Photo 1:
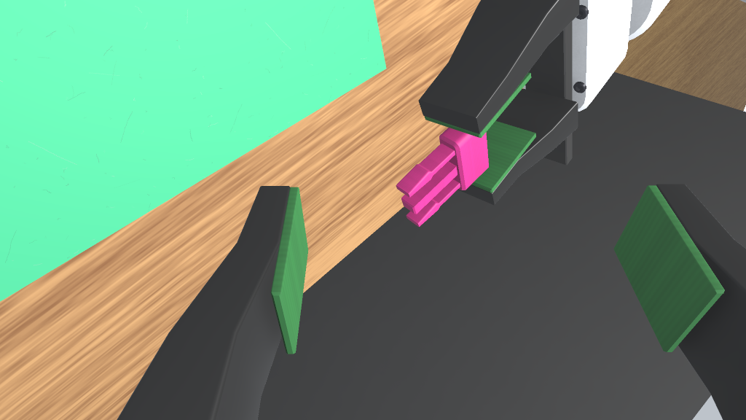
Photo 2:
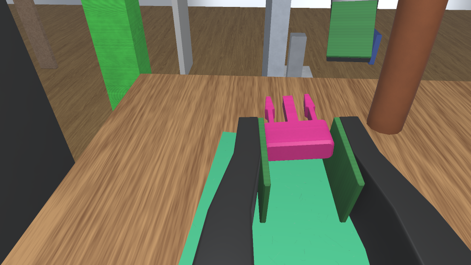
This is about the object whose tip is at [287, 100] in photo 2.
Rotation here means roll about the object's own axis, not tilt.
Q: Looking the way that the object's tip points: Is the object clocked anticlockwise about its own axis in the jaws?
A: Yes
